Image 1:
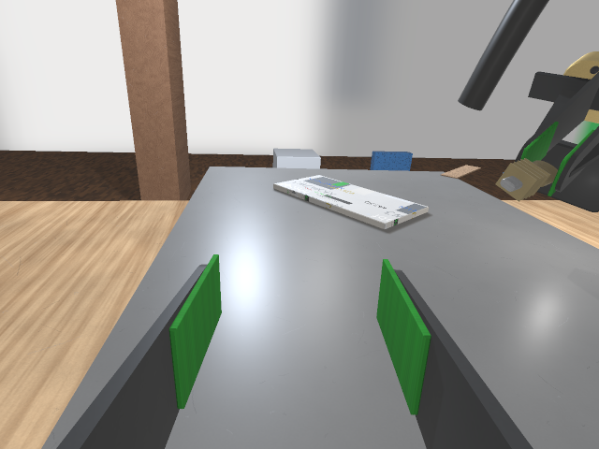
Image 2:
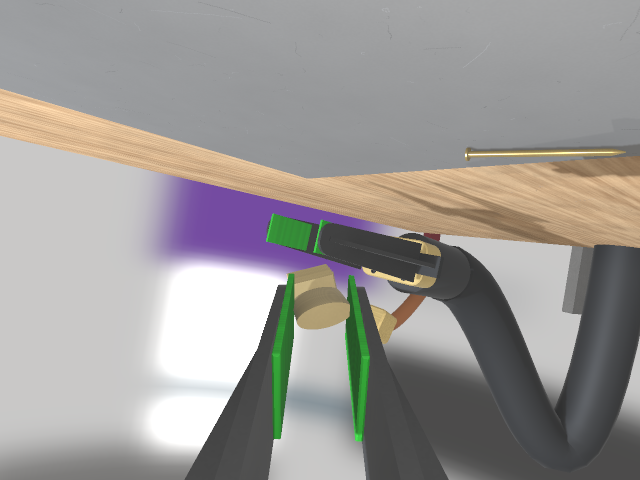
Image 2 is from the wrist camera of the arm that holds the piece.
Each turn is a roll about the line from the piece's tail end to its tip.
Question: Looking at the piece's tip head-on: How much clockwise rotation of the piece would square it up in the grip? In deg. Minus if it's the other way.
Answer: -14

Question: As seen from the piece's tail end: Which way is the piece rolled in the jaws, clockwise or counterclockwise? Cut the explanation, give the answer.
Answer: counterclockwise

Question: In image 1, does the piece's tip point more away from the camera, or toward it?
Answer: toward
